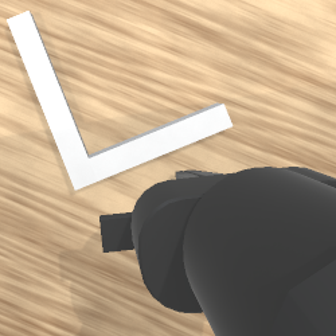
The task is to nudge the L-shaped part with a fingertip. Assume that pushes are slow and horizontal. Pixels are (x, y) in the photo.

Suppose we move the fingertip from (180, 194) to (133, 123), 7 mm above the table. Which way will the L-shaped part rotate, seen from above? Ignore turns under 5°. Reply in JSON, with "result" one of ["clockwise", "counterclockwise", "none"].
{"result": "counterclockwise"}
